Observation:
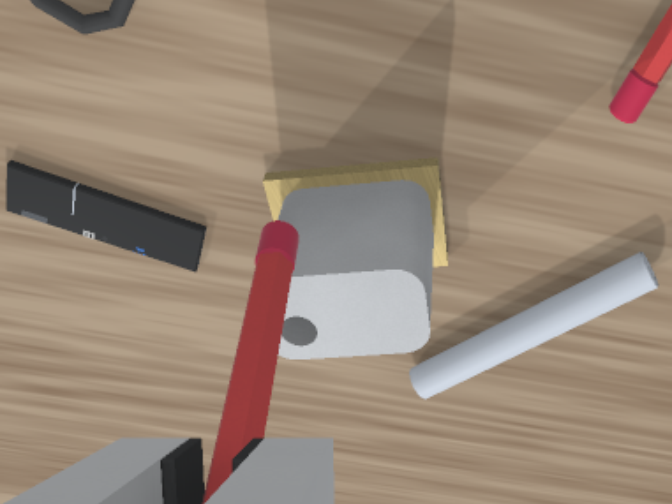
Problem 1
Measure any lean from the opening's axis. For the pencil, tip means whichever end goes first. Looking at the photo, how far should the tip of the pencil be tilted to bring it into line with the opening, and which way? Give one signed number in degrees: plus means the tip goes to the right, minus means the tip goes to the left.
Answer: 3°
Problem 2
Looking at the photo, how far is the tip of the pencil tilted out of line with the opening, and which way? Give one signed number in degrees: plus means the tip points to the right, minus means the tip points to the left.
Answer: -3°
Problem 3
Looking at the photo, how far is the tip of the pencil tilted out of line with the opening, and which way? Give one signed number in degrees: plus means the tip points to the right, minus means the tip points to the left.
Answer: -3°
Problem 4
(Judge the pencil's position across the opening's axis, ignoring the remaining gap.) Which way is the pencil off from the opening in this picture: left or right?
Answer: left
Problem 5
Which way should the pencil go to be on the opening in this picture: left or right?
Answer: right
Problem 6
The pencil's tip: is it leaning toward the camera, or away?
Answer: toward
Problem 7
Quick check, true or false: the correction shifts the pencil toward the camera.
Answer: False
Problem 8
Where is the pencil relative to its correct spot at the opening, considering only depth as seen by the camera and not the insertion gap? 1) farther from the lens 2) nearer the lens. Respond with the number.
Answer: 2
